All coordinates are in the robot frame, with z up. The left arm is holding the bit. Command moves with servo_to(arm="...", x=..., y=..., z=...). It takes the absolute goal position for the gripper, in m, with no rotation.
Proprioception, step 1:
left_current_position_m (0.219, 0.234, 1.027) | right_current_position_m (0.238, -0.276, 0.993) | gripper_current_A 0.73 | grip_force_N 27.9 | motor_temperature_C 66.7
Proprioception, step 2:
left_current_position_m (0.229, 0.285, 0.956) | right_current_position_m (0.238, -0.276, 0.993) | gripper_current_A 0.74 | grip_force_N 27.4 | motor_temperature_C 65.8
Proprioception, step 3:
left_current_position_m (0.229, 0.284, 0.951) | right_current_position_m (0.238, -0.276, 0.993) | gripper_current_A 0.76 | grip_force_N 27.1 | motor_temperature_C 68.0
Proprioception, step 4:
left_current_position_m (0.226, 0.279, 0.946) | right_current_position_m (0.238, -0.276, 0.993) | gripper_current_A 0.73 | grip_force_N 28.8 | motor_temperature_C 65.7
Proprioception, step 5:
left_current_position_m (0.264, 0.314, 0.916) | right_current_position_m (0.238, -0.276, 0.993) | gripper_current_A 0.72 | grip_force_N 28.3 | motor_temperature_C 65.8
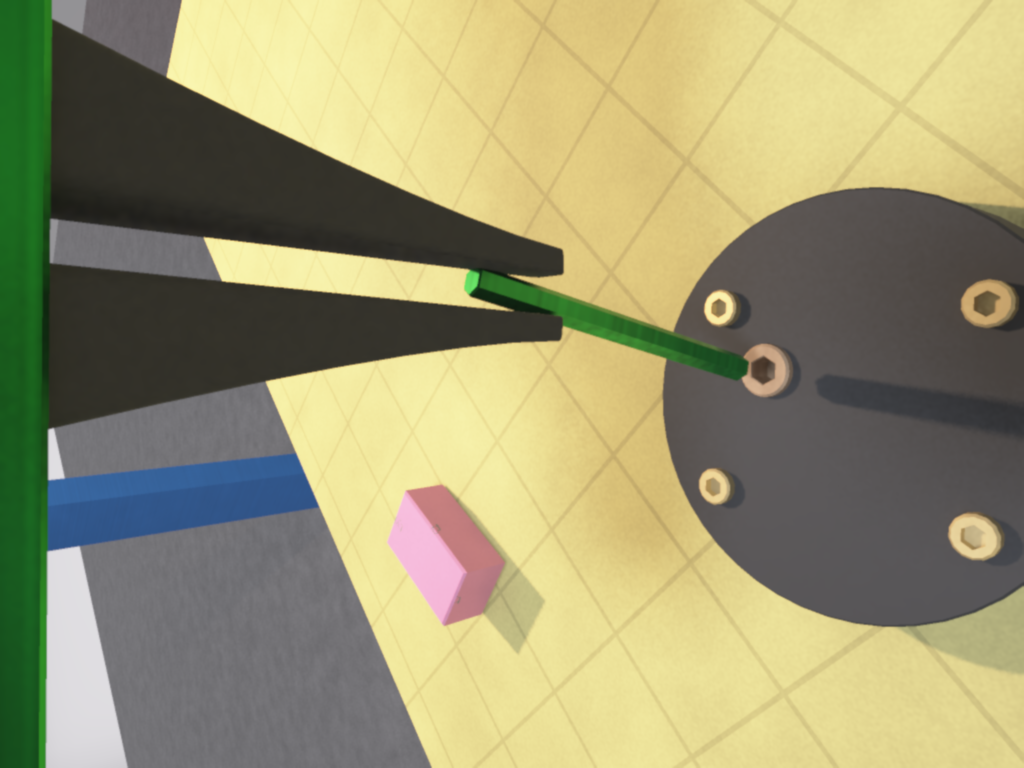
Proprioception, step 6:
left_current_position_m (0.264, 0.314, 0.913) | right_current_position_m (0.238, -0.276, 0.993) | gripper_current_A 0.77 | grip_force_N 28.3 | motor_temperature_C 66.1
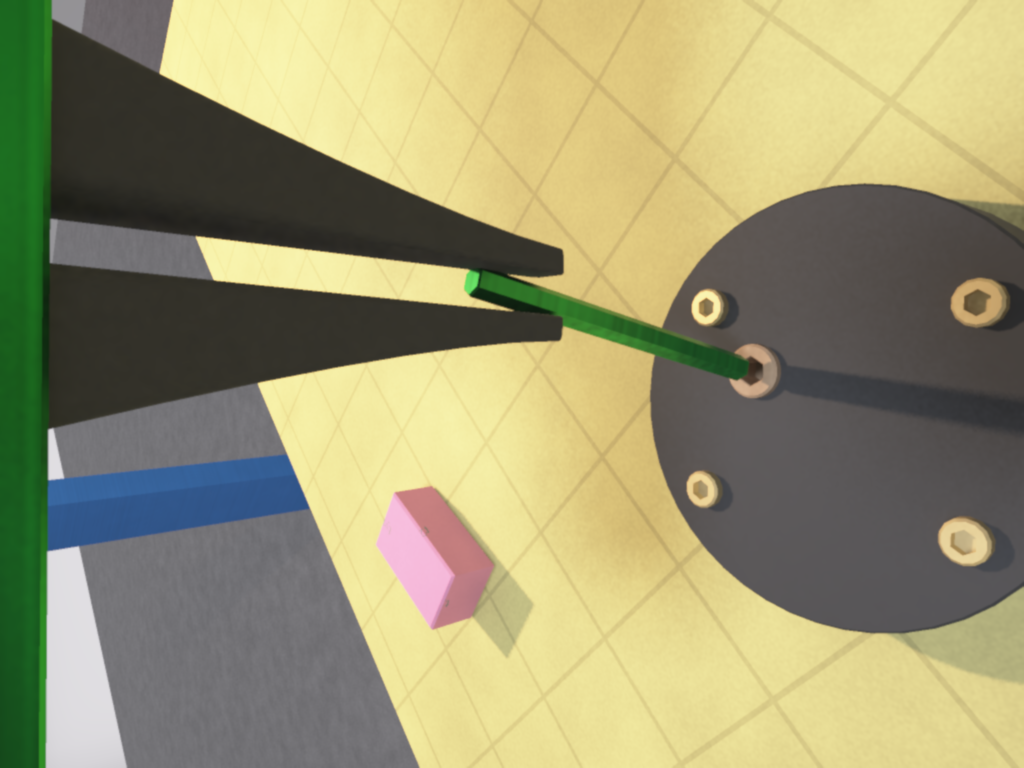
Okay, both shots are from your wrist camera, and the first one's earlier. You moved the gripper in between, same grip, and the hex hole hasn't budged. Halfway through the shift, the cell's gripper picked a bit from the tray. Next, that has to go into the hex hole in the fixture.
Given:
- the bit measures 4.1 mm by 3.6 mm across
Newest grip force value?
28.3 N
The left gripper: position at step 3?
(0.229, 0.284, 0.951)
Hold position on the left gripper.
servo_to(arm="left", x=0.264, y=0.314, z=0.913)
